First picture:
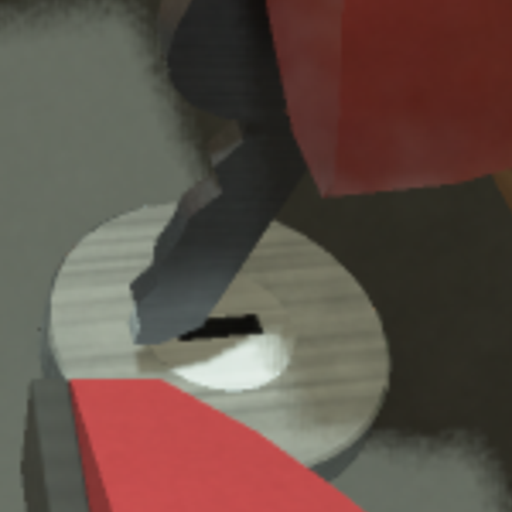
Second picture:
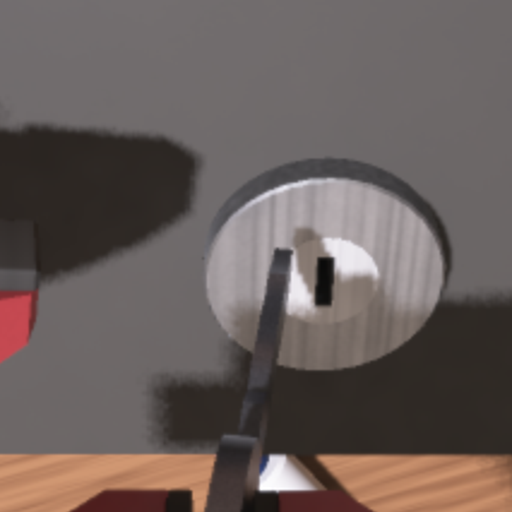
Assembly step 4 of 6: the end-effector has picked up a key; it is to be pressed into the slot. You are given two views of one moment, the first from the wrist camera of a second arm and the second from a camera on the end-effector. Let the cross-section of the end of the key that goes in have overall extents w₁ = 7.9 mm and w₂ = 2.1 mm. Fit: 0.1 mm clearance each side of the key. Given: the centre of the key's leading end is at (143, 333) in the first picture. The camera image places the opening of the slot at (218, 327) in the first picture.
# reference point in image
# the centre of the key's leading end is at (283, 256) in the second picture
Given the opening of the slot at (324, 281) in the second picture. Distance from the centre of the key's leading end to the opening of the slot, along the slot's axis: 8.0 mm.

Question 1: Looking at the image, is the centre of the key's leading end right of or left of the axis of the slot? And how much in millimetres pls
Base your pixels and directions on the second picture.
5 mm left
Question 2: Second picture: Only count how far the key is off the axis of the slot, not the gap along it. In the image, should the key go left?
No
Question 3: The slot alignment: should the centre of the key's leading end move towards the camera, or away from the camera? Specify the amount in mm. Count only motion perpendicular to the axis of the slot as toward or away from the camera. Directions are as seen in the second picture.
11 mm away
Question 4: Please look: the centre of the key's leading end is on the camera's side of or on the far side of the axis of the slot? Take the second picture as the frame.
Camera's side
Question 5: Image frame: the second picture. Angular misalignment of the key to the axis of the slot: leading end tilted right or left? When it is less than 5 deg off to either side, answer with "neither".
Right
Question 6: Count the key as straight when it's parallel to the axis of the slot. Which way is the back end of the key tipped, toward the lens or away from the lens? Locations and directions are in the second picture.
Away from the lens
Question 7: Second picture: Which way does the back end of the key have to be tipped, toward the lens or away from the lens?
Toward the lens
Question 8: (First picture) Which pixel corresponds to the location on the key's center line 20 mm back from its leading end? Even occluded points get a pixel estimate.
(227, 202)
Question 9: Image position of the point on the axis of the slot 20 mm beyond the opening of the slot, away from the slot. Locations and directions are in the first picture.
(264, 177)
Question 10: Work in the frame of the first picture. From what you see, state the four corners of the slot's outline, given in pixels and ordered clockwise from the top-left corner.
(171, 321), (256, 314), (264, 334), (178, 342)
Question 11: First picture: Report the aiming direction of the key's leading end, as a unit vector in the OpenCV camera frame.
[-0.19, 0.61, 0.77]
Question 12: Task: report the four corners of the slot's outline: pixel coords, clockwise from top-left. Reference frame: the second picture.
(317, 256), (335, 256), (331, 306), (314, 306)
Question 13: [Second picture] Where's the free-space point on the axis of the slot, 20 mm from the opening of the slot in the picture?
(334, 387)
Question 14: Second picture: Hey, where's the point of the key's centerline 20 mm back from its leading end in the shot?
(261, 381)
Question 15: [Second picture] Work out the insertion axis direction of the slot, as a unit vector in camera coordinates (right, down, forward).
[-0.02, -0.61, 0.79]
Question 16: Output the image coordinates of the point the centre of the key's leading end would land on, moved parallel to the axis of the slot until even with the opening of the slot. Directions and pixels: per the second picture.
(281, 217)
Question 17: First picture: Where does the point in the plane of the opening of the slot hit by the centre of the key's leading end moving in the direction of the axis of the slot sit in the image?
(128, 390)
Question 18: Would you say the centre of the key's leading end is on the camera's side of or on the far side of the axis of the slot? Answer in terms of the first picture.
Camera's side
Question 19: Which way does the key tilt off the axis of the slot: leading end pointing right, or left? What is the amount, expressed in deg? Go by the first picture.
10 deg left
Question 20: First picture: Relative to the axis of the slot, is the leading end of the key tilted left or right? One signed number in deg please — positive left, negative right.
10
